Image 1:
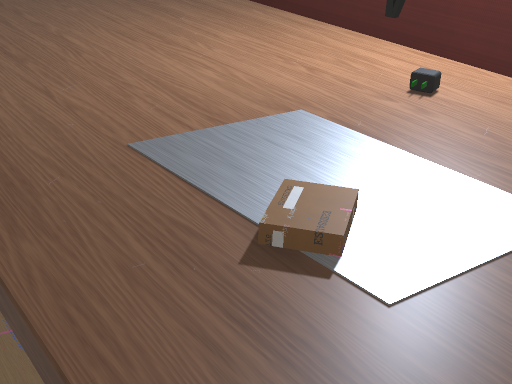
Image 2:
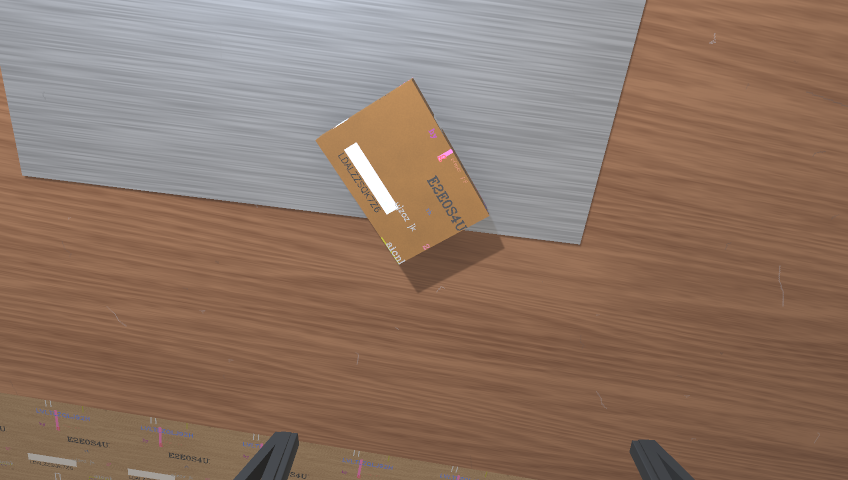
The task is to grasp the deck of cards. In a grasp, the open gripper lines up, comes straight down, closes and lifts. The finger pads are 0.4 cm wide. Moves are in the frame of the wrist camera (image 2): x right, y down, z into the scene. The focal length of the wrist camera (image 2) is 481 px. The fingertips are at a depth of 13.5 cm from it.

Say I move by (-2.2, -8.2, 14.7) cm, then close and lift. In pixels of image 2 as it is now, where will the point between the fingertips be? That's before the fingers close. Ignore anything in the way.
(406, 196)

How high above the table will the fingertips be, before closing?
0.6 cm

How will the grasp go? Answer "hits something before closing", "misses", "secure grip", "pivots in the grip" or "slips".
secure grip
